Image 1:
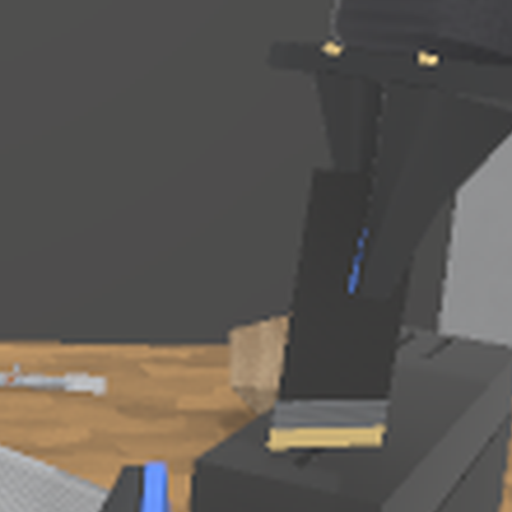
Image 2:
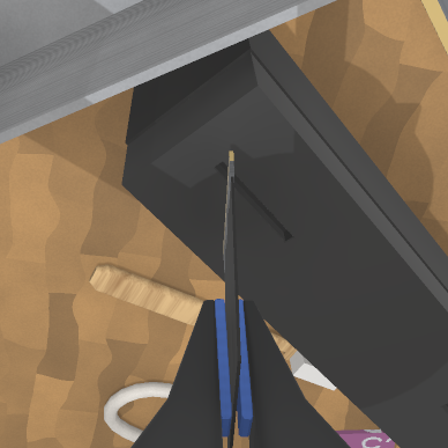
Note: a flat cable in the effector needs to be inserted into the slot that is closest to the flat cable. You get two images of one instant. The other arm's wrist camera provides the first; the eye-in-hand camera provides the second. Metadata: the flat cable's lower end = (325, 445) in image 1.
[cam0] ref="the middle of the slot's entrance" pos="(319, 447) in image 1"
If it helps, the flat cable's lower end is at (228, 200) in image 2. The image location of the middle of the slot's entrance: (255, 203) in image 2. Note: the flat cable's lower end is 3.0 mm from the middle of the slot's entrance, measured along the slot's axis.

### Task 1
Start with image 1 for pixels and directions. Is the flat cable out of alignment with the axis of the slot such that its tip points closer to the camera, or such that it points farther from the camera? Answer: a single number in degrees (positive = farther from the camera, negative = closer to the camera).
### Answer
+0.9
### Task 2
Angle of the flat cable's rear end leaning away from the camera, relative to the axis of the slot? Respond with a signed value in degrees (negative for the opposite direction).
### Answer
-0.9
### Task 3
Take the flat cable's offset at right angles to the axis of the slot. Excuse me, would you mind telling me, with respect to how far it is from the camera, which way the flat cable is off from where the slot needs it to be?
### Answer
Too near the camera
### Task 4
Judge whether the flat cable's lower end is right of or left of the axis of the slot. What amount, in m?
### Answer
0.0013 m right
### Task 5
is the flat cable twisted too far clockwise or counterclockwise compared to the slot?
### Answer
clockwise
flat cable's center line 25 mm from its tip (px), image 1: (345, 331)
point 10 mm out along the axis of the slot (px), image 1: (324, 402)
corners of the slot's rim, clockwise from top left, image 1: (291, 464), (334, 429), (344, 431), (302, 466)
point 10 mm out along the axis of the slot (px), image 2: (259, 229)
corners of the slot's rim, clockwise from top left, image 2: (215, 167), (222, 162), (293, 237), (285, 242)
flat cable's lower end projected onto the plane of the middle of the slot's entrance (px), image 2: (227, 193)
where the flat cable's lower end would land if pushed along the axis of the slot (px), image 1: (323, 459)
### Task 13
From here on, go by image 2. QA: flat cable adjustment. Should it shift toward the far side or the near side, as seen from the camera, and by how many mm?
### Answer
Far side, 4.2 mm
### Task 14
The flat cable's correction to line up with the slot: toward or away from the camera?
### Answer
Away
